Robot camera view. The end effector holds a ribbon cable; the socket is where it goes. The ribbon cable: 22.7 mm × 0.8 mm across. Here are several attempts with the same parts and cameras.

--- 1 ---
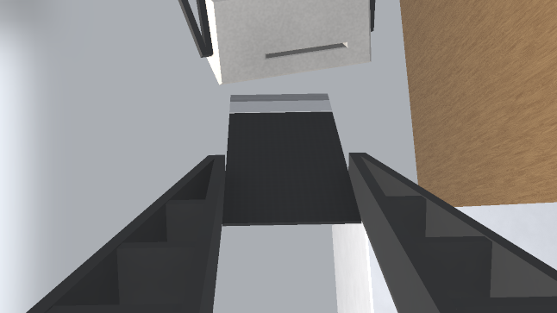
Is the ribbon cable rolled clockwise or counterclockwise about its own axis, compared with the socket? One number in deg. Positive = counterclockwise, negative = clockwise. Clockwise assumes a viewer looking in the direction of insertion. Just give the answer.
-4

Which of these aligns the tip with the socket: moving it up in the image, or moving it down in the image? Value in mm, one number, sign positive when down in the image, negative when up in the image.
-0.8
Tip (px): (279, 95)
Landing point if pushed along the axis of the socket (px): (253, 56)
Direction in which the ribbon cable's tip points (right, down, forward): [-0.01, -0.37, 0.93]

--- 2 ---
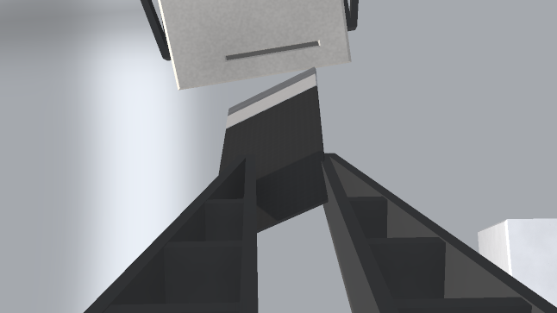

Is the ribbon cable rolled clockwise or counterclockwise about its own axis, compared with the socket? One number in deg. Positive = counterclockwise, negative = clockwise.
19

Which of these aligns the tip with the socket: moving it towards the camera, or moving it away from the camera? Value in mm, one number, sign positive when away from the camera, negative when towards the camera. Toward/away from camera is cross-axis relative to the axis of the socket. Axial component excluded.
-5.6
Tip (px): (271, 89)
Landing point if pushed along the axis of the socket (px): (270, 72)
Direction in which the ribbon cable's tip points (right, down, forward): [0.03, -0.41, 0.91]

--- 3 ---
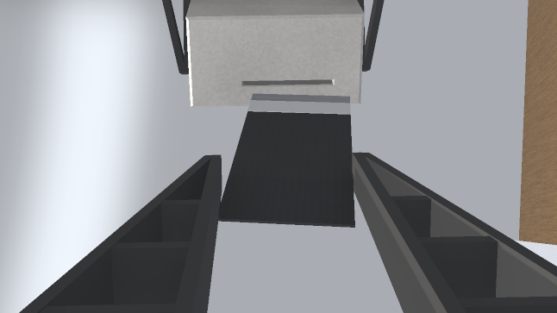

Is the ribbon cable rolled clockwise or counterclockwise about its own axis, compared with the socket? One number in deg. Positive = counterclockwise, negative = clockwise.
0

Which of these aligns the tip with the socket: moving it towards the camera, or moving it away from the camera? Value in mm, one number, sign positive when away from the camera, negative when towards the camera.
2.1
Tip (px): (301, 96)
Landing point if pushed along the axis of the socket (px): (297, 73)
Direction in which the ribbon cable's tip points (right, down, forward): [0.10, -0.36, 0.93]

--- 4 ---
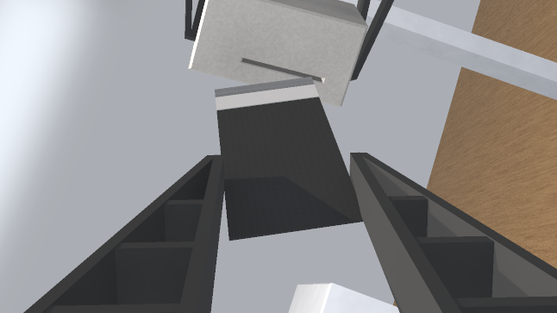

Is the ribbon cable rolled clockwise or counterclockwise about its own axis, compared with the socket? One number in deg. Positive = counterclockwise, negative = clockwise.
21

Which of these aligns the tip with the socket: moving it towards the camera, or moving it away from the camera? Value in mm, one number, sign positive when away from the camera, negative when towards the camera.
7.0
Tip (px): (263, 84)
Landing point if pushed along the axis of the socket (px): (260, 48)
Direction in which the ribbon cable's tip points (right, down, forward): [-0.10, -0.44, 0.89]

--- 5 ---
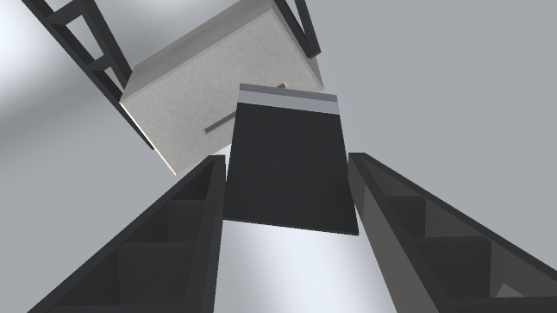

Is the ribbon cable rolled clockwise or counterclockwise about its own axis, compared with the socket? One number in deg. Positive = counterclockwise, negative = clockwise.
-39

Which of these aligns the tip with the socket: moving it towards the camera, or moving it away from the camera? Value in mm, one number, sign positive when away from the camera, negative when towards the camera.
6.6
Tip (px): (288, 90)
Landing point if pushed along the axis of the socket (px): (286, 81)
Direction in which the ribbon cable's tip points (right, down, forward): [0.03, -0.40, 0.92]

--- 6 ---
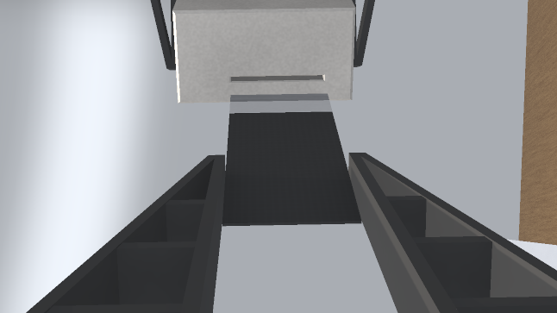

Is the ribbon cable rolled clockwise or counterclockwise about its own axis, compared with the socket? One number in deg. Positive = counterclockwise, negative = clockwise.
0

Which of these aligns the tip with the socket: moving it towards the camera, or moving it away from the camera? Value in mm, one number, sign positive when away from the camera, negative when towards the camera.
0.0
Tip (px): (279, 95)
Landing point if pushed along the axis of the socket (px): (277, 78)
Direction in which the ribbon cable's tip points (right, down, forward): [-0.01, -0.37, 0.93]

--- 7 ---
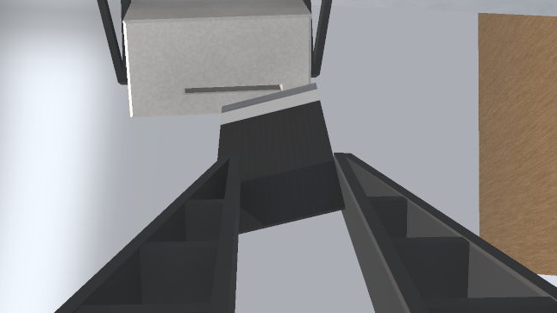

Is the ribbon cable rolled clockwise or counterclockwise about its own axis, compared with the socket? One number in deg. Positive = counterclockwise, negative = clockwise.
14
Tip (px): (269, 96)
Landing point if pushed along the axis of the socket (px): (266, 87)
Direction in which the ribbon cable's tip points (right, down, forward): [-0.01, -0.37, 0.93]

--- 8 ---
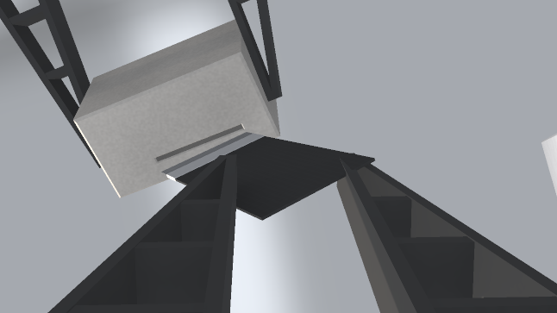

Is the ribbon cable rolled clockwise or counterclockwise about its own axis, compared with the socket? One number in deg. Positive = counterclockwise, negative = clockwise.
-7

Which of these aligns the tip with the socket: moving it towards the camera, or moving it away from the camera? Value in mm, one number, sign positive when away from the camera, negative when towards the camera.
2.3
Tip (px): (205, 152)
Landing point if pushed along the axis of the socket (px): (206, 136)
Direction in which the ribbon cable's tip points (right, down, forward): [-0.42, -0.01, 0.91]
